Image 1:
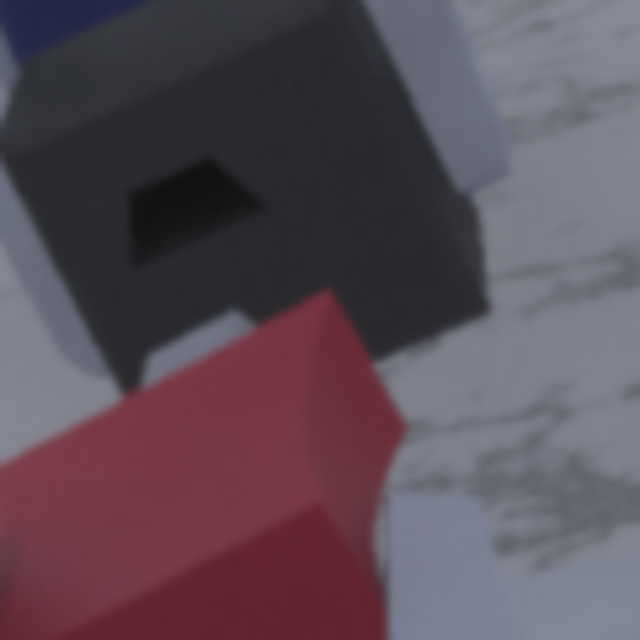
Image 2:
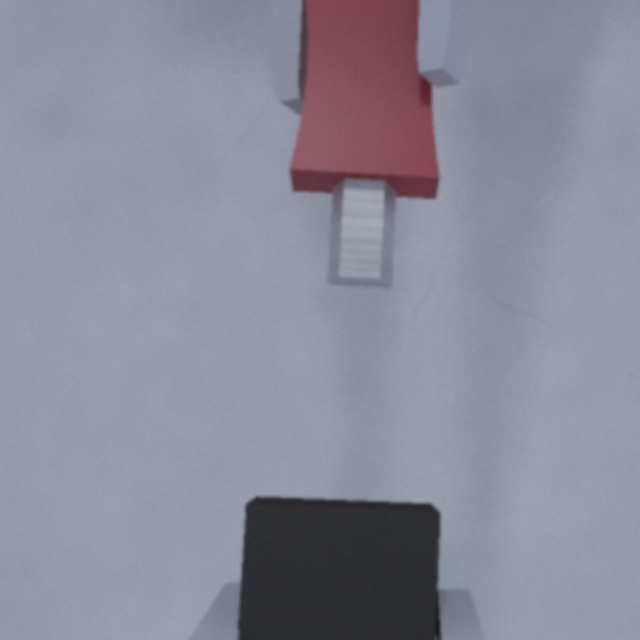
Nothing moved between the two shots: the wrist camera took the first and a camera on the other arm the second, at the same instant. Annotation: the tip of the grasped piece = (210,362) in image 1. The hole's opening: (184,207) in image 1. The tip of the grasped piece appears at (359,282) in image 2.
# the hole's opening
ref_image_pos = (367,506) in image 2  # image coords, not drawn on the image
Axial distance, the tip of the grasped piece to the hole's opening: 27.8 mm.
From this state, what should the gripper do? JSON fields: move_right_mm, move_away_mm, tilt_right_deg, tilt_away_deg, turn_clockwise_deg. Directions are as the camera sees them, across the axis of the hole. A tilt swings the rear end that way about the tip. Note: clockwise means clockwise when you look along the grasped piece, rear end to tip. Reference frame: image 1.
{"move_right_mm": -2.7, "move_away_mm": 0.4, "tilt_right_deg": 0, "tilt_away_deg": 0, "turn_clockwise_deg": 4}
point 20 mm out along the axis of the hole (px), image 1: (164,313)
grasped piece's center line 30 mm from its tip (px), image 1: (177,592)
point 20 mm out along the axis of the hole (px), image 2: (376,342)
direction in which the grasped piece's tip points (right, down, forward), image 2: [-0.05, 0.99, -0.13]
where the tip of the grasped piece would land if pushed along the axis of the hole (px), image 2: (347,506)
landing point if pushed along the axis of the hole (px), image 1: (232,207)
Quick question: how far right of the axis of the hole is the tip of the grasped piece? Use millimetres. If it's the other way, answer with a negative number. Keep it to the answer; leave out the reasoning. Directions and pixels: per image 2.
-2
